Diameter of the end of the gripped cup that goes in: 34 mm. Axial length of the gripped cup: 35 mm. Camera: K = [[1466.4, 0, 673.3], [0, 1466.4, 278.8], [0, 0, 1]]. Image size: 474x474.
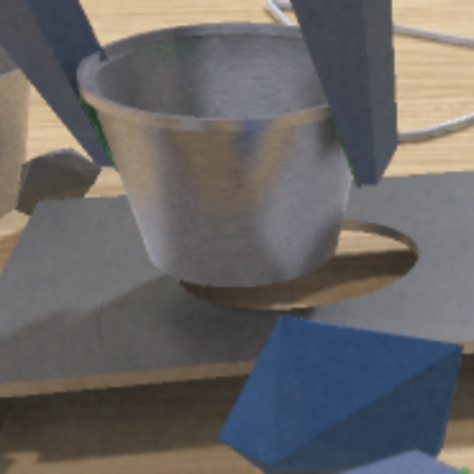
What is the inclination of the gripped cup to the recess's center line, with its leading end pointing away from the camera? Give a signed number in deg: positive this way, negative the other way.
5
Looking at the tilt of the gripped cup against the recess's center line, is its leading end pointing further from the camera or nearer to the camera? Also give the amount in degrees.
5° further
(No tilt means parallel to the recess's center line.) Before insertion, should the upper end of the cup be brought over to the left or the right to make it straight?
left
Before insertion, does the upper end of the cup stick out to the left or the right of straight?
right
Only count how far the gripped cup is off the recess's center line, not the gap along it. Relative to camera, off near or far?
Near
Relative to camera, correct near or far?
Far
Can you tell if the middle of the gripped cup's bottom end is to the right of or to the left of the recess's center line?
Left
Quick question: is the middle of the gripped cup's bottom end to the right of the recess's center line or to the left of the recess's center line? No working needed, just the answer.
Left
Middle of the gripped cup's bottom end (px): (244, 245)
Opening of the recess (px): (300, 260)
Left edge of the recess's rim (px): (176, 273)
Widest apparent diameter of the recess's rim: 243 px
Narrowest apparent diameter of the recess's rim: 86 px
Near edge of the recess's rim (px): (307, 306)
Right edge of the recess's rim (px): (418, 248)
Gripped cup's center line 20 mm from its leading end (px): (237, 145)
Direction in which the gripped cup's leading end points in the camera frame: [-0.07, 0.89, 0.46]
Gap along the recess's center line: 7 mm
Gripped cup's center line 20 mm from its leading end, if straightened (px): (231, 142)
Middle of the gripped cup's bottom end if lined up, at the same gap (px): (296, 229)
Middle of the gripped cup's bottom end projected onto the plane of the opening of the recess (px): (248, 277)
